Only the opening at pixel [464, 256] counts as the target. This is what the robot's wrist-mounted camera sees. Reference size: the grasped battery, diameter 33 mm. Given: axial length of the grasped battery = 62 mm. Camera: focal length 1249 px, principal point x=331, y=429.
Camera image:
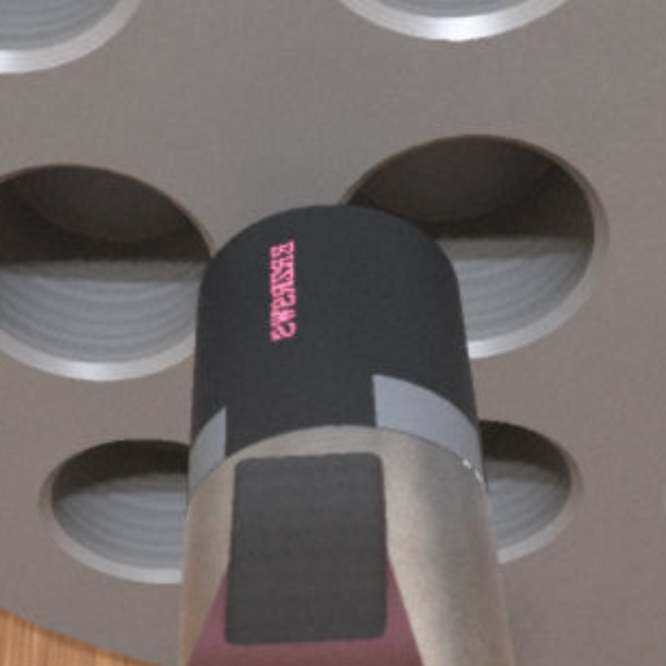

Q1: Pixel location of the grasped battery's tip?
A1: x=328, y=305

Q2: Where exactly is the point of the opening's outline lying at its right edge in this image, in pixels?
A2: x=596, y=247

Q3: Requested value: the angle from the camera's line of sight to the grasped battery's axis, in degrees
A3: 44

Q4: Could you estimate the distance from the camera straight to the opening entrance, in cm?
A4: 17.0 cm

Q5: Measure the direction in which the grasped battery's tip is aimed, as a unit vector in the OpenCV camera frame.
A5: [-0.03, -0.76, 0.65]

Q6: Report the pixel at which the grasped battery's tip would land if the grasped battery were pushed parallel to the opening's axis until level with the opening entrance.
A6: x=328, y=242

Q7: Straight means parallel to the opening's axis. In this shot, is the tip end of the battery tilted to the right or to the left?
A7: It's tilted to the left.

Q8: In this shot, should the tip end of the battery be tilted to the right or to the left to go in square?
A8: It should be tilted to the right.

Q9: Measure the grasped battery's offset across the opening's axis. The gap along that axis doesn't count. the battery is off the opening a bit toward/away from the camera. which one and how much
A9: toward, 4.0 mm

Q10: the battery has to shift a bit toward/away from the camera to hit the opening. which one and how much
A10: away, 4.0 mm

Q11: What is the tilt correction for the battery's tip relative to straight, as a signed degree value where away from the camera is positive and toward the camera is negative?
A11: +2°
